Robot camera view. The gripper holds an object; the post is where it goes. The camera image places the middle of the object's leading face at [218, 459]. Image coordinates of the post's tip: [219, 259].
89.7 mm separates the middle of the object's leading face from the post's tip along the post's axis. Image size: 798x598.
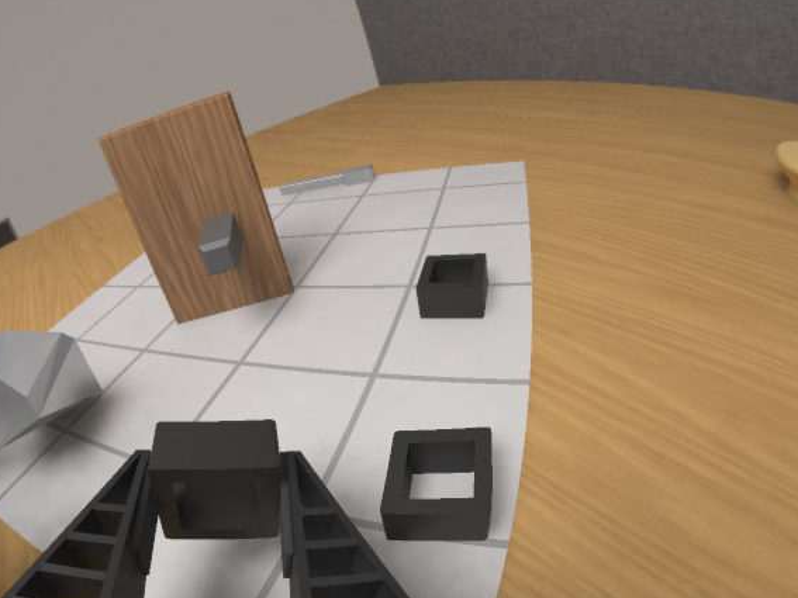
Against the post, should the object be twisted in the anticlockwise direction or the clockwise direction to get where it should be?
anticlockwise
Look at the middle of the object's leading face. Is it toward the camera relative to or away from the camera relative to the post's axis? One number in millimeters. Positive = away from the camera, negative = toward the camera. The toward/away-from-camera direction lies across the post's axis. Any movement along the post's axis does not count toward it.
8.3
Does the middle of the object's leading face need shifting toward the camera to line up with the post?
yes
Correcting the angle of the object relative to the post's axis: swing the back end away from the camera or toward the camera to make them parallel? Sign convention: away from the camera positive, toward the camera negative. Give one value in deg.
1
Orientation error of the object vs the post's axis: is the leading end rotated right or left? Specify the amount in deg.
2 deg left
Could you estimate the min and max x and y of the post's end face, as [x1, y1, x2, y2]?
[203, 245, 234, 272]
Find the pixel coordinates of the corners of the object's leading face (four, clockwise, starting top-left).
[155, 420], [276, 418], [274, 491], [169, 493]
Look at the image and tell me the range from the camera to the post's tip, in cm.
17.8 cm
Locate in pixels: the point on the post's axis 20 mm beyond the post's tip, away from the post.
[215, 283]
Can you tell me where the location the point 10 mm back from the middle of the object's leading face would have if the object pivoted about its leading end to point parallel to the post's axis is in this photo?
[216, 494]
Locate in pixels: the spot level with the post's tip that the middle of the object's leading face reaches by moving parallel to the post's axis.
[232, 280]
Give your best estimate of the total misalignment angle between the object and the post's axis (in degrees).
3
